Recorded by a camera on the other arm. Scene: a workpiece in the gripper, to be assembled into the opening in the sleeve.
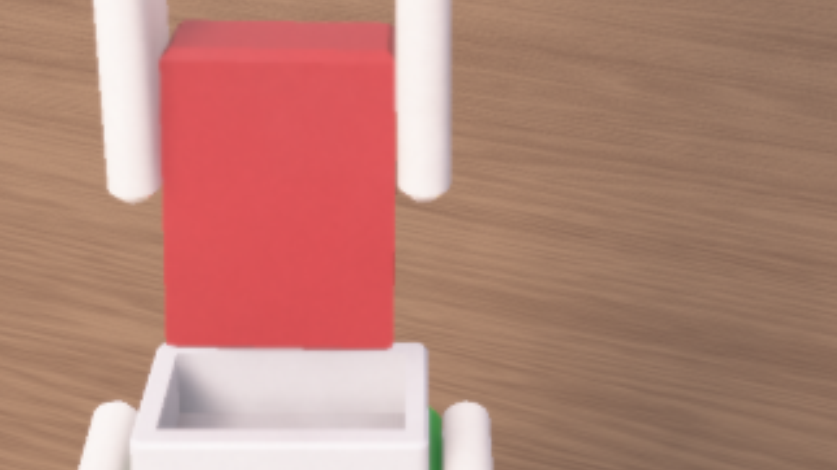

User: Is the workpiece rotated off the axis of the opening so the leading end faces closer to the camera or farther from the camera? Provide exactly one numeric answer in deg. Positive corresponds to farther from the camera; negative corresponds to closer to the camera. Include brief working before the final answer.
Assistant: If it were straight, the workpiece would be seen about 56° from end-on
It's seen about 58° from end-on
Its tail end leans 58 - 56 = 2° farther from the camera, so its leading end points closer to the camera
Final answer: -2
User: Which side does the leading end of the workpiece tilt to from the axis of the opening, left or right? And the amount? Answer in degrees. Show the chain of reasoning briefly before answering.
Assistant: Leading end at (284, 327)
20 mm back along its center line: (283, 124)
If it were straight, that would be at (278, 129)
The difference has a component of 4.8 px right
At about 11.3 px/mm, that's 4.8 / 11.3 = 0.4 mm
Its tail end leans asin(0.4 / 20) = 1° that way, so its leading end points left
Final answer: 1° left
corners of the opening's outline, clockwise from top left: (176, 353), (405, 353), (405, 429), (155, 429)
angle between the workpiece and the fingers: 4°
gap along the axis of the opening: 6.4 mm
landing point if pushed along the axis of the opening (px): (285, 386)
